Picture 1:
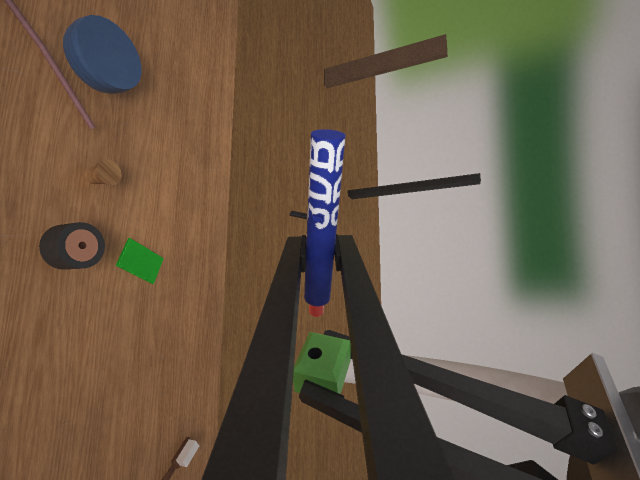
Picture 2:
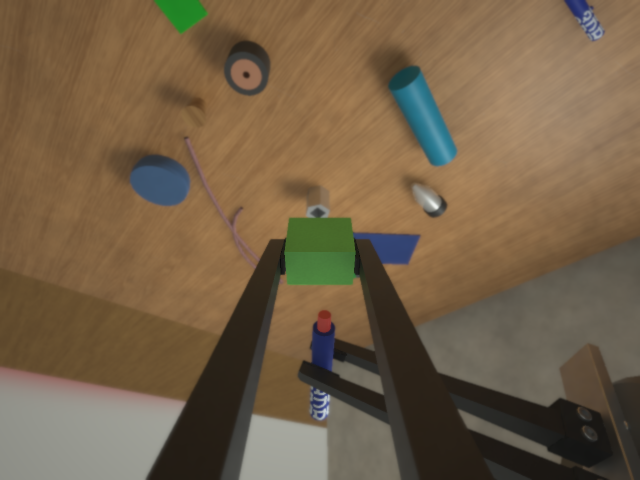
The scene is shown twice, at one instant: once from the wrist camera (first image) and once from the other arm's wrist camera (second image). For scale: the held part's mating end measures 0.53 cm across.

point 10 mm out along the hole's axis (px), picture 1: (313, 336)

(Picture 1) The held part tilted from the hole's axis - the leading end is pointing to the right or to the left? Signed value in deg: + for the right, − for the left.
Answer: -5.7

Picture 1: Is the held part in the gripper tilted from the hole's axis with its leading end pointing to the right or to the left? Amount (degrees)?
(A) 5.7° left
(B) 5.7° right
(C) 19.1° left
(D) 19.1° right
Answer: A
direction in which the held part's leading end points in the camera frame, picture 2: [0.04, -0.85, -0.53]
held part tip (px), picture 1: (316, 311)
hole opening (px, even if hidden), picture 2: (324, 266)
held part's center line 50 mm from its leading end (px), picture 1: (324, 185)
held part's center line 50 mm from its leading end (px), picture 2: (320, 393)
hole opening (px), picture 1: (314, 353)
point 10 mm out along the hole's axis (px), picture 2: (324, 286)
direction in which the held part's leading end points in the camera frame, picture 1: [-0.06, 0.84, 0.54]
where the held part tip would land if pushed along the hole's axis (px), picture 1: (319, 354)

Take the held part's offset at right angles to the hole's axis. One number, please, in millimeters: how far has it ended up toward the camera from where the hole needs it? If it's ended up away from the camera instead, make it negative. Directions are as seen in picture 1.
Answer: +1 mm

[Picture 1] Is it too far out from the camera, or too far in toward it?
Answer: Too far in toward the camera, 1 mm.
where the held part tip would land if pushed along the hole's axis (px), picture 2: (325, 269)
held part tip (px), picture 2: (324, 314)
